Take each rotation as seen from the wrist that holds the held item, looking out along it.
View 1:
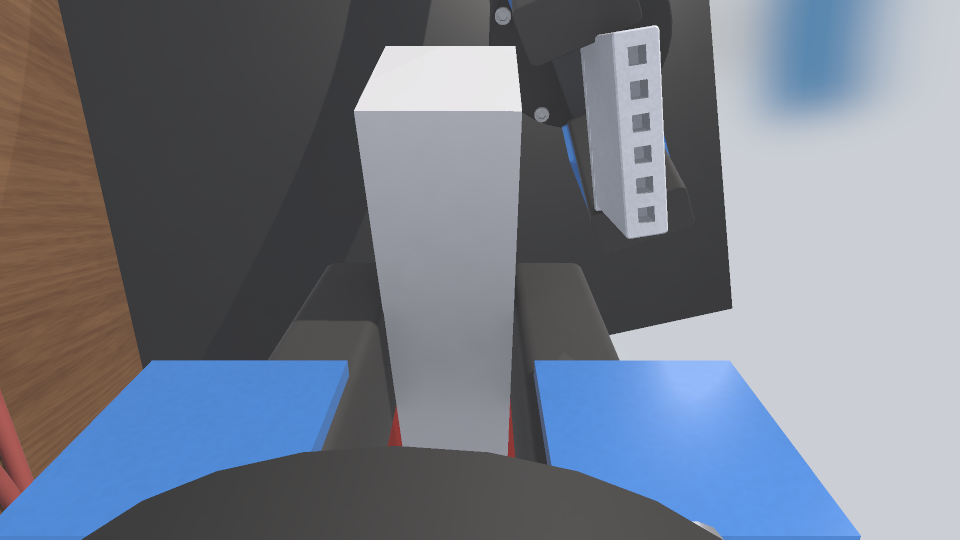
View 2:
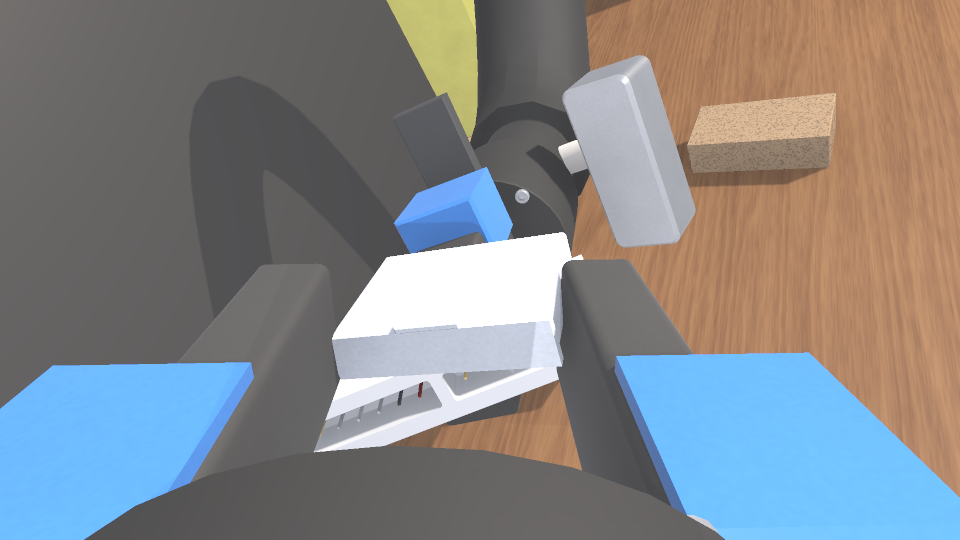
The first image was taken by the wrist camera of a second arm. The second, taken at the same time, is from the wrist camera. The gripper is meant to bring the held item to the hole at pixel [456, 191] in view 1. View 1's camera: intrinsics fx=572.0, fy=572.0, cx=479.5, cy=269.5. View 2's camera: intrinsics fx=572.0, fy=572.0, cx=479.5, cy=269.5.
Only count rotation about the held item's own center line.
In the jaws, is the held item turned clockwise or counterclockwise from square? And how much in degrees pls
counterclockwise, 16°
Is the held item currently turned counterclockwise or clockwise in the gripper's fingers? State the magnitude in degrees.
counterclockwise, 16°
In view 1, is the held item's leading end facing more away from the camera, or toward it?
toward
